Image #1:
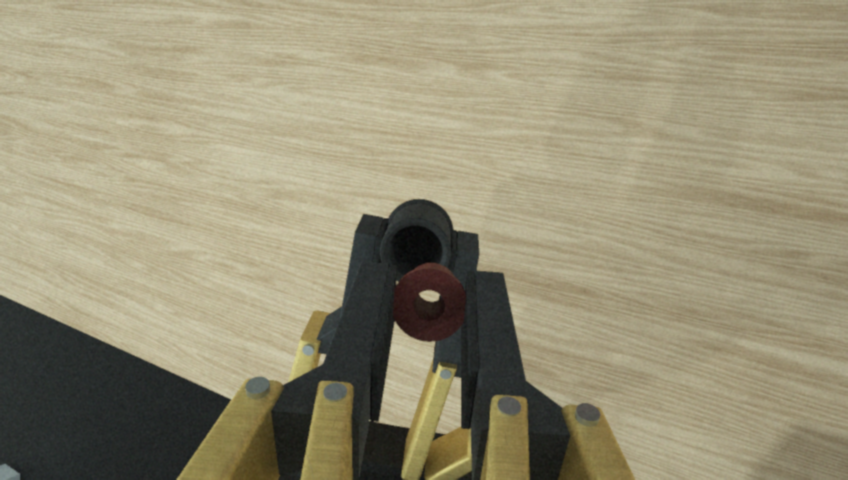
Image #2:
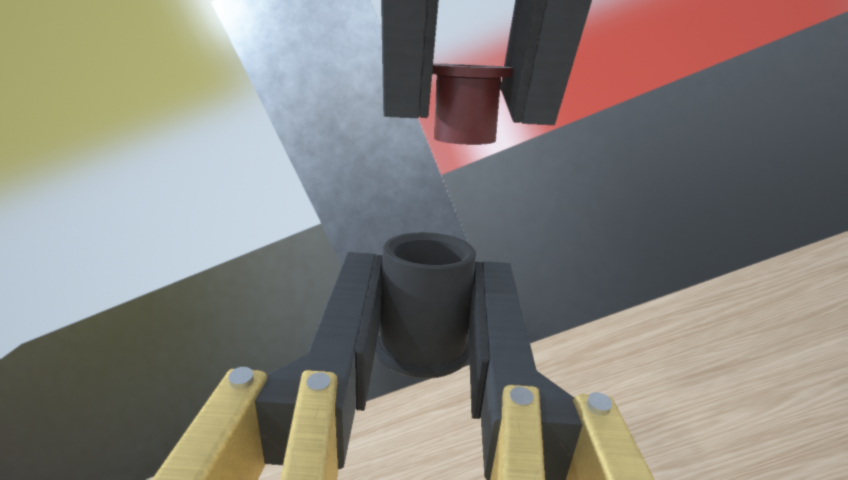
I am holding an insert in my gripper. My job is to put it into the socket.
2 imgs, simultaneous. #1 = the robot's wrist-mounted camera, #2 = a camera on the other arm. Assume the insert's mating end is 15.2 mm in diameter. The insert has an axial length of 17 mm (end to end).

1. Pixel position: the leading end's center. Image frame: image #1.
[431, 287]
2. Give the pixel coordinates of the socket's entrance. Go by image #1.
[415, 252]
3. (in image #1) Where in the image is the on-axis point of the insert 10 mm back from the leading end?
[430, 297]
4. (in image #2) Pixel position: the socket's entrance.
[429, 248]
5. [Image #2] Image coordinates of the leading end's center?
[464, 139]
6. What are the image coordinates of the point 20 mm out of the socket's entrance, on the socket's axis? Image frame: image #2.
[434, 175]
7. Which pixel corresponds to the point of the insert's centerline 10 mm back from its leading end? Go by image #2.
[467, 97]
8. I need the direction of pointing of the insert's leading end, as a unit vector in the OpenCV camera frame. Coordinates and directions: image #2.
[-0.04, 0.94, 0.34]
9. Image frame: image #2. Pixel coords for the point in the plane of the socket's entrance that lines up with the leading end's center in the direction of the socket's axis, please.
[454, 252]
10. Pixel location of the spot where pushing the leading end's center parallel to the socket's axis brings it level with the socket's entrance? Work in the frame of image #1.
[433, 260]
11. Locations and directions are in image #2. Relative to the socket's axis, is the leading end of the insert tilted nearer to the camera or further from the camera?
Nearer
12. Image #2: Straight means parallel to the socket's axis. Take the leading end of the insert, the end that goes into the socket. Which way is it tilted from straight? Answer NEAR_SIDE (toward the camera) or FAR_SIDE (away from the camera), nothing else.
NEAR_SIDE
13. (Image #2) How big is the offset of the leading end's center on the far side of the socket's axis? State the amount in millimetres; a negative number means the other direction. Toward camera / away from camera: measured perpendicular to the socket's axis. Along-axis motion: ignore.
-1.4
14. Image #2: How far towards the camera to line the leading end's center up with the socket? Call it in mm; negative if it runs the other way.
-1.4
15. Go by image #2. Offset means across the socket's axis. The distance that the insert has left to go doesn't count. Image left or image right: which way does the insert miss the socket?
Image right
